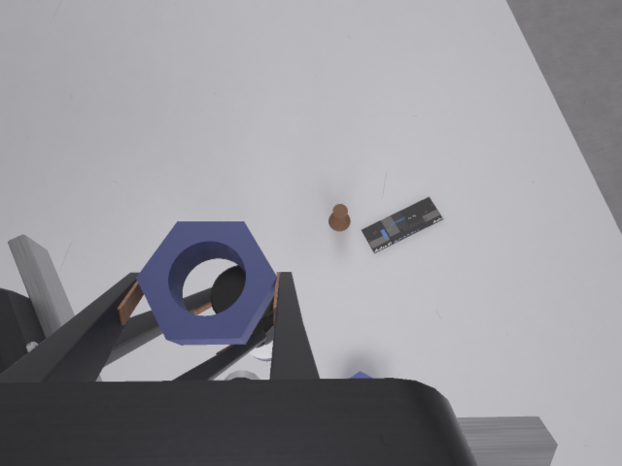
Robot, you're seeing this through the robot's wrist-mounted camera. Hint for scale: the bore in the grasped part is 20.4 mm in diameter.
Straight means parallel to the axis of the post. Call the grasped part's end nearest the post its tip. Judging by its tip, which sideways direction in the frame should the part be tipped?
Right
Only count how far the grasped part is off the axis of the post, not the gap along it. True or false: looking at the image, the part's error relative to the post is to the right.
False
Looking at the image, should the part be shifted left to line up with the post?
No
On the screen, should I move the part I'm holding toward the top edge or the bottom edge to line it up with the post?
bottom
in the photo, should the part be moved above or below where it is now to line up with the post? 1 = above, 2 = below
2
